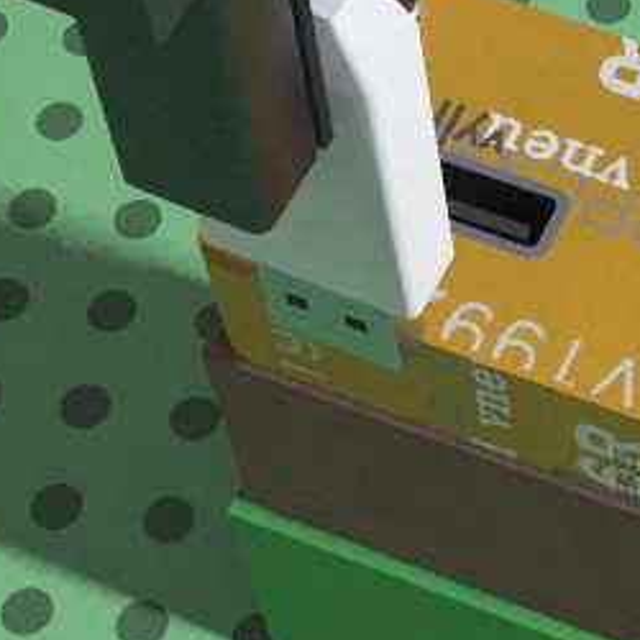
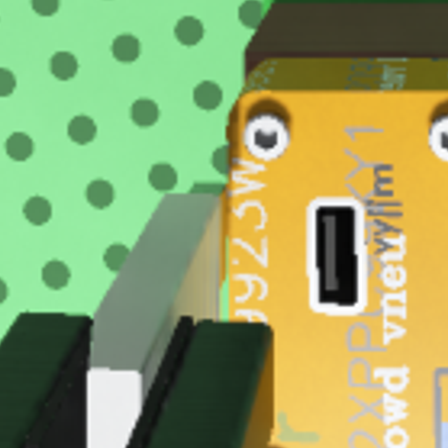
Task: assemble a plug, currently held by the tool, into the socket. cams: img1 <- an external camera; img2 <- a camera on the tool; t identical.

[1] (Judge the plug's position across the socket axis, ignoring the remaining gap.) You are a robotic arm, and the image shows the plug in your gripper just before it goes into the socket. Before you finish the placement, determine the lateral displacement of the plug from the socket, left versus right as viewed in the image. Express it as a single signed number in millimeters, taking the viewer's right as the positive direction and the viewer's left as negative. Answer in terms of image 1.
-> -12.4 mm
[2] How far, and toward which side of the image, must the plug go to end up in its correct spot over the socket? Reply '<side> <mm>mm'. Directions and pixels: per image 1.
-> right 12.4mm
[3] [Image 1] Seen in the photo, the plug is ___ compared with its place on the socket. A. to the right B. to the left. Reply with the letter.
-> B
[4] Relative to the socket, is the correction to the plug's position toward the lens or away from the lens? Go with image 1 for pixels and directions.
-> Away from the lens
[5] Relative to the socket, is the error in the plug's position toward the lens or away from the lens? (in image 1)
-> Toward the lens
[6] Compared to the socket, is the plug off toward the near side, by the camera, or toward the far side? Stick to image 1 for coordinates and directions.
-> Toward the near side, 11.0 mm.
